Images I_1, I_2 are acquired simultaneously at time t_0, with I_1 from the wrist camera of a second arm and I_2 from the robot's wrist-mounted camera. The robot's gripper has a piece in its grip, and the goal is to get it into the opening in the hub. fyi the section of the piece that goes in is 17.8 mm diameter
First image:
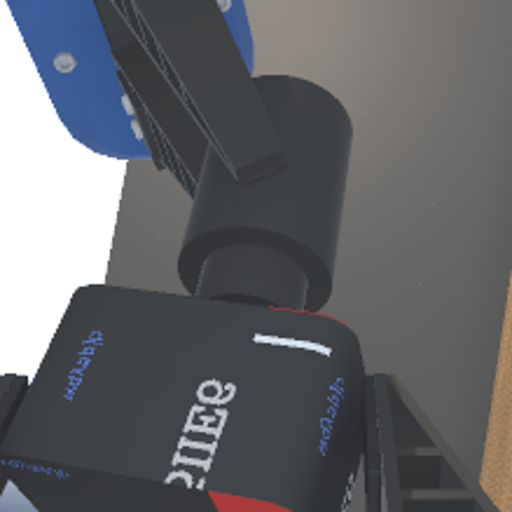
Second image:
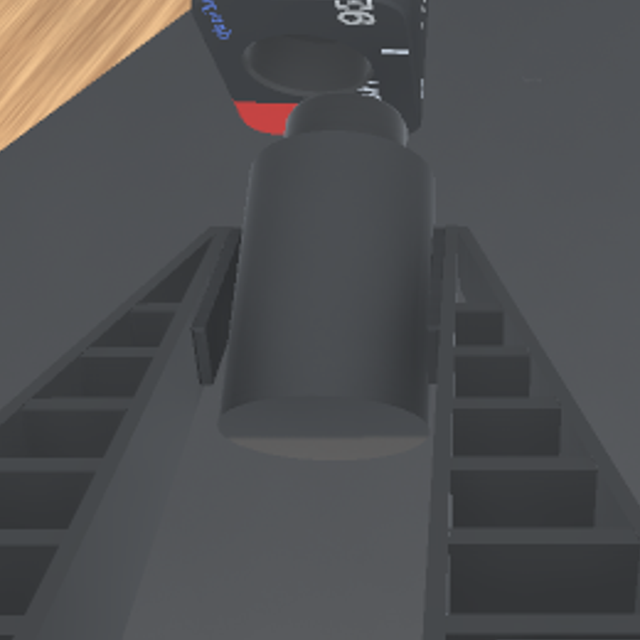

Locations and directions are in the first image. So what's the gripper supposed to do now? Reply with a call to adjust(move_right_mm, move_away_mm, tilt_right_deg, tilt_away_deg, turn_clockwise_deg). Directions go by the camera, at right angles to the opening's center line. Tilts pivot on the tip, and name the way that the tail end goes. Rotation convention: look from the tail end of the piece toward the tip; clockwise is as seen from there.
adjust(-4.0, -5.4, 6, -5, 0)
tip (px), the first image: (245, 325)
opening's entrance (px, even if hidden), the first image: (210, 347)
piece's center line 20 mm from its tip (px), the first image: (263, 231)
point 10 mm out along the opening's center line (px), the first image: (230, 294)
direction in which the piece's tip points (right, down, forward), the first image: [-0.11, 0.78, -0.61]
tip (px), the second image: (347, 125)
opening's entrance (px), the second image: (307, 67)
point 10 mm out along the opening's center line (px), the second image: (301, 127)
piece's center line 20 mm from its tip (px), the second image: (338, 245)
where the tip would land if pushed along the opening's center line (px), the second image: (351, 74)
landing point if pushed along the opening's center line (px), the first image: (229, 371)
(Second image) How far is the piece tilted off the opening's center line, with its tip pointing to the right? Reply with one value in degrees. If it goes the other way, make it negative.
-1
